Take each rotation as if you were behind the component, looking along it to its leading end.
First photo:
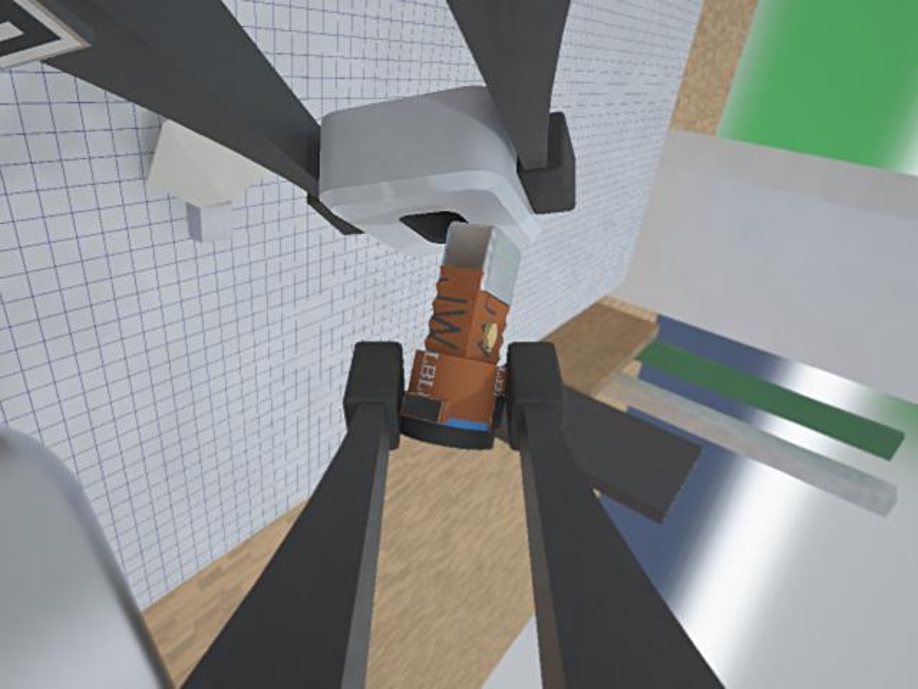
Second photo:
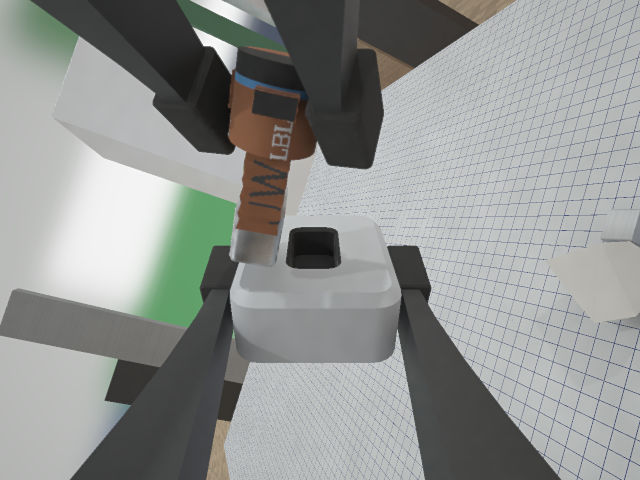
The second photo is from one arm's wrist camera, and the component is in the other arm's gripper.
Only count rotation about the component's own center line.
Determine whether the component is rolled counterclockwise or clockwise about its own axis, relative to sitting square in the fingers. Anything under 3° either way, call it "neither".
Counterclockwise
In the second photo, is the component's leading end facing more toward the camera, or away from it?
Away
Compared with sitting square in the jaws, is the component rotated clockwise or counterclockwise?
Counterclockwise
